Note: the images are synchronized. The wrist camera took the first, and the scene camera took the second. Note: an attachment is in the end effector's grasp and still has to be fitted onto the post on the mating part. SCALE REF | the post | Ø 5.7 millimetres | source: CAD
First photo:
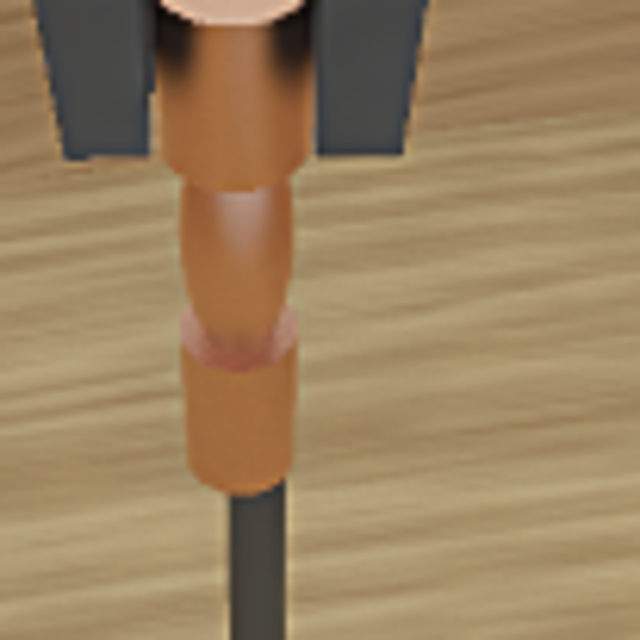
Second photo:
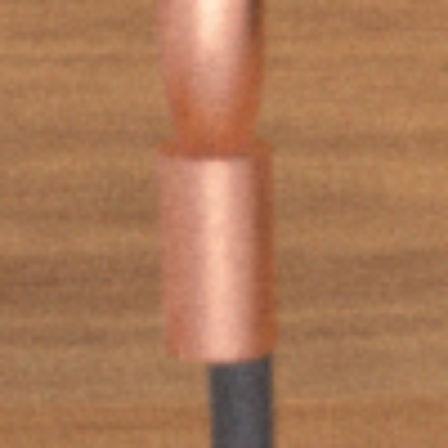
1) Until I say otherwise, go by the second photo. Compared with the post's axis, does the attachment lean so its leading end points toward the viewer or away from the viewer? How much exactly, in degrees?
0°

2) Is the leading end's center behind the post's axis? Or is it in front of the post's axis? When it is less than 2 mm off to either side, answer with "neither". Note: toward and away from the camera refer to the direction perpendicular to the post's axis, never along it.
neither

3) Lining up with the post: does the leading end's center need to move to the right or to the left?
right

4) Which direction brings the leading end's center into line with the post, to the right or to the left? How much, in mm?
right, 1.7 mm

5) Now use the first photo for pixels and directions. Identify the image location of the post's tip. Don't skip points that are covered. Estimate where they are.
(255, 446)

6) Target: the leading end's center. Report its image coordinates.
(240, 452)

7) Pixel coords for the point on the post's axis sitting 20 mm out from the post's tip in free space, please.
(254, 302)

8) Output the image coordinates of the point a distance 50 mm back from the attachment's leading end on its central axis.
(233, 41)

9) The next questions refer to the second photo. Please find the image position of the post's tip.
(240, 354)

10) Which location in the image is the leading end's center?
(221, 347)

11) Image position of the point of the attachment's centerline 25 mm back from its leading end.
(212, 62)

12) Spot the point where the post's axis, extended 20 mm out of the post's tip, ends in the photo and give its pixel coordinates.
(233, 127)

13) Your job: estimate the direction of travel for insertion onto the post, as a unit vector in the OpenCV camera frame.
[0.01, 0.94, 0.34]

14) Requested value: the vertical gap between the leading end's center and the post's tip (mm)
0.9 mm

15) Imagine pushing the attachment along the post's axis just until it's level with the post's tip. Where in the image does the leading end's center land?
(221, 357)

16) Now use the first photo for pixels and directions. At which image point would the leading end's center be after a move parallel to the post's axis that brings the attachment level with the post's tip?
(240, 458)

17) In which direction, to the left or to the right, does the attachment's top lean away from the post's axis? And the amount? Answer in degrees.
0°
